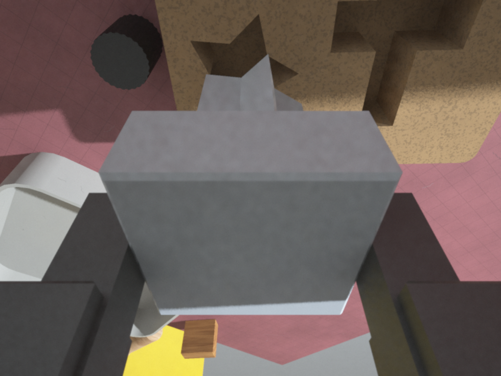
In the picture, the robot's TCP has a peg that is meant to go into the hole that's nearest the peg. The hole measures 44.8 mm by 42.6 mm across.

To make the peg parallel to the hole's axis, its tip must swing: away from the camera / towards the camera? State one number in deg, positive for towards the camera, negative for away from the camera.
-1
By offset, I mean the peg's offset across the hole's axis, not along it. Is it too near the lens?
No
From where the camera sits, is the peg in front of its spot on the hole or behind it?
behind
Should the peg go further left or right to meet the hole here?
left
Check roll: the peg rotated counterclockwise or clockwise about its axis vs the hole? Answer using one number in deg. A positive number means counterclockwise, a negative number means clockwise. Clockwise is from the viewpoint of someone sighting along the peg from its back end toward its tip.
-1
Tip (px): [250, 103]
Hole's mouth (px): [241, 75]
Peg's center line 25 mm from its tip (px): [250, 141]
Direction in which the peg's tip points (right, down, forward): [0.00, -0.68, 0.73]
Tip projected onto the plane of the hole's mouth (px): [250, 85]
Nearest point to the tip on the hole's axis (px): [240, 92]
